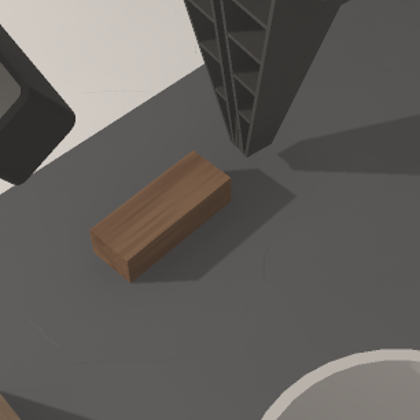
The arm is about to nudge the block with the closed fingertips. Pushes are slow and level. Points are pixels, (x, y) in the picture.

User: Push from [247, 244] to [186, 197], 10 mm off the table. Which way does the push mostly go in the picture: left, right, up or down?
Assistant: left

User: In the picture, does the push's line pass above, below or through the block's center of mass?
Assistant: Above it

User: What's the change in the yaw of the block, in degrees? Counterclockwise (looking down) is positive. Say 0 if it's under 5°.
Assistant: 26
